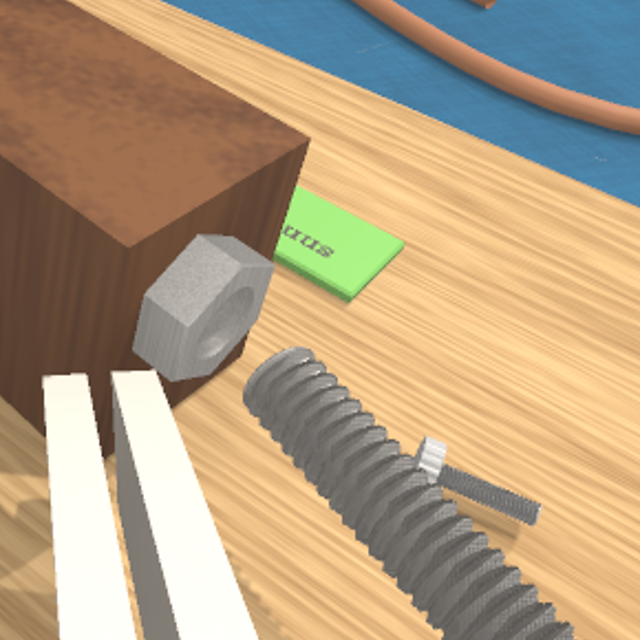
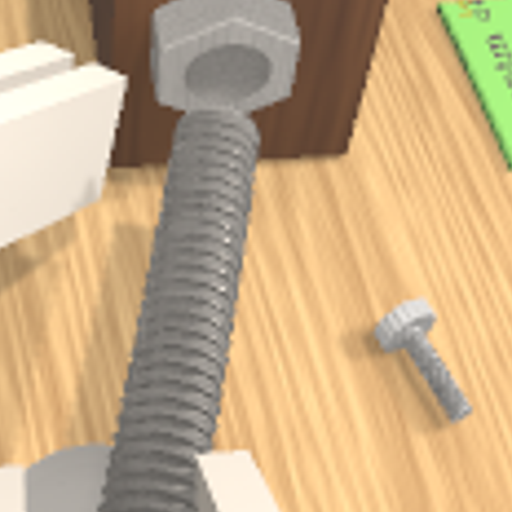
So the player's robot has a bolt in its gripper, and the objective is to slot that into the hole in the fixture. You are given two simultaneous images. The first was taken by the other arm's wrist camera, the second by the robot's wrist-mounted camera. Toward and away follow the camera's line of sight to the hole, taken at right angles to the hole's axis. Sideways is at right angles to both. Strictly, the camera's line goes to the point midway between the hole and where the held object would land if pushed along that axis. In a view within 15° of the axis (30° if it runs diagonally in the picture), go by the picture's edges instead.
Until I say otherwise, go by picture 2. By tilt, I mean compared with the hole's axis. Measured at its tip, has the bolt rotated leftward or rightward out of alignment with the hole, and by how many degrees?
Rightward, 15°
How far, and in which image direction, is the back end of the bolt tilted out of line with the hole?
15° to the left
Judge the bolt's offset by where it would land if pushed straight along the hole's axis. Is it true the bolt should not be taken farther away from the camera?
No
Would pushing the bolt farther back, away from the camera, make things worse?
No
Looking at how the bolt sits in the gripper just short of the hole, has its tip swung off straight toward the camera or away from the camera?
Its tip has swung 4° away from the camera.
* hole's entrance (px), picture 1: (225, 323)
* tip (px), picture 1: (275, 376)
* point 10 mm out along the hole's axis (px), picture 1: (282, 365)
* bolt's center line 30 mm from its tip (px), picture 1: (440, 559)
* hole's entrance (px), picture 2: (227, 74)
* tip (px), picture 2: (218, 131)
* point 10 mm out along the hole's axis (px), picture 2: (238, 128)
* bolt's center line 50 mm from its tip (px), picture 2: (160, 461)
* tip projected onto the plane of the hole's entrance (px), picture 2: (206, 71)
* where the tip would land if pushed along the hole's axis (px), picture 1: (212, 329)
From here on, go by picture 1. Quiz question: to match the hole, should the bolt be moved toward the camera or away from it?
Away from it
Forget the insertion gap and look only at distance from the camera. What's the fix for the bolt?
Move it away from the camera.
